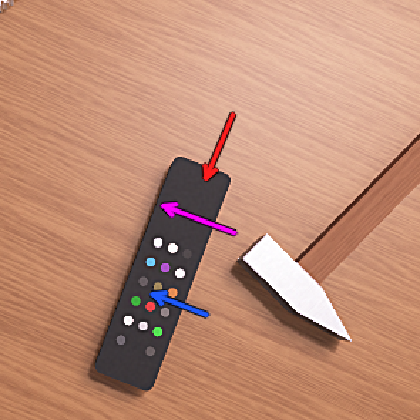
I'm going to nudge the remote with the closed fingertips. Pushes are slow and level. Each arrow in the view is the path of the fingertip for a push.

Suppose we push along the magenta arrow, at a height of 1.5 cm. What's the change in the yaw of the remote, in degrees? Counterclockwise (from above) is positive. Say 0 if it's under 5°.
27
